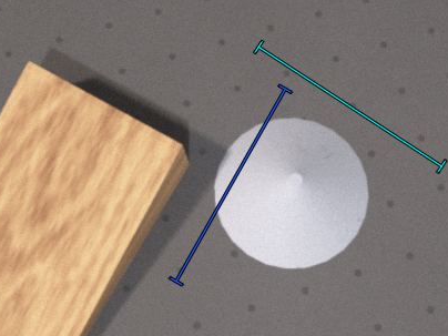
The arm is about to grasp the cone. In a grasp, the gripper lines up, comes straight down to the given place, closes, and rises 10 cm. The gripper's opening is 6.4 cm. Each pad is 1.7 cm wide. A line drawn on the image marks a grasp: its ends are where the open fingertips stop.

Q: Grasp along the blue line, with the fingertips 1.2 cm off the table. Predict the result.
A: The fingers miss it, and close on air.
